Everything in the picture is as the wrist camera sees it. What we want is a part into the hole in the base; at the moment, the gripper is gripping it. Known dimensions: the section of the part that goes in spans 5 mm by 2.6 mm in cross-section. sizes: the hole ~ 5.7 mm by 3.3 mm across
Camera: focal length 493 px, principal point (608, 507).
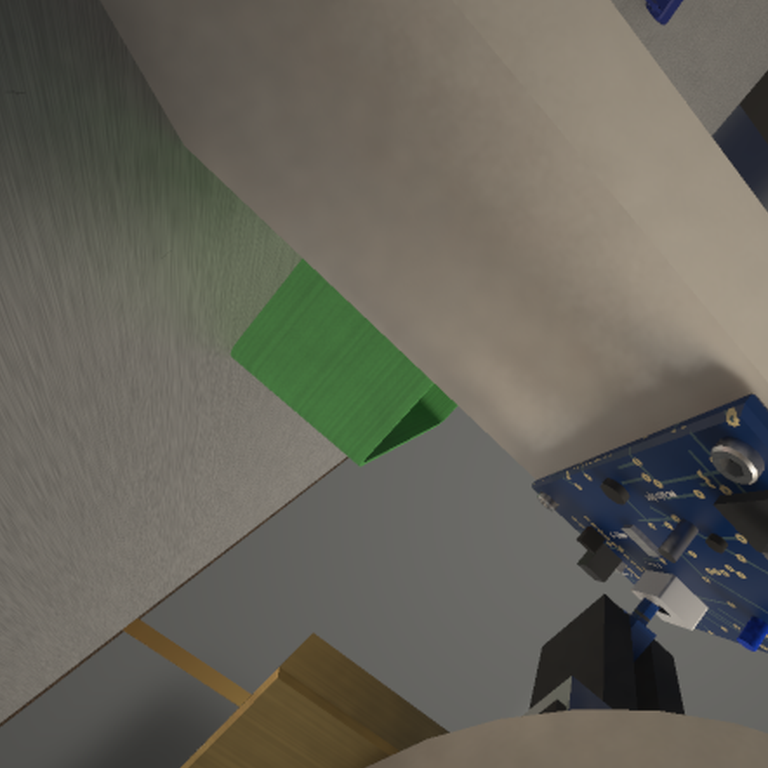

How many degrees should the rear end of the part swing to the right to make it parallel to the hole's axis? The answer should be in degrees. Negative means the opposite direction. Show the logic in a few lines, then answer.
Tip at (651, 602)
10 mm back along its center line: (624, 638)
If it were straight, that would be at (625, 638)
The difference has a component of 0.5 px to the left
At about 4.58 px/mm, that's 0.5 / 4.58 = 0.1 mm
Its rear end leans asin(0.1 / 10) = 1° that way, so its tip points to the right
Answer: +1

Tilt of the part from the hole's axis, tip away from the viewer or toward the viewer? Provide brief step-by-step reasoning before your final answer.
If it were straight, the part would be seen about 79° from end-on
It's seen about 86° from end-on
Its rear end leans 86 - 79 = 7° away from the viewer, so its tip points toward the viewer
Answer: Toward

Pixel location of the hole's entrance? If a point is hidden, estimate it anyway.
(660, 609)

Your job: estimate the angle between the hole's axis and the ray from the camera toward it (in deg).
79

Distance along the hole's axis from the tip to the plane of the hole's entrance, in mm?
0.5 mm

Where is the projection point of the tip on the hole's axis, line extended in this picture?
(659, 611)

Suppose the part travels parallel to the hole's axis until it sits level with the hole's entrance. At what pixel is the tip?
(653, 600)
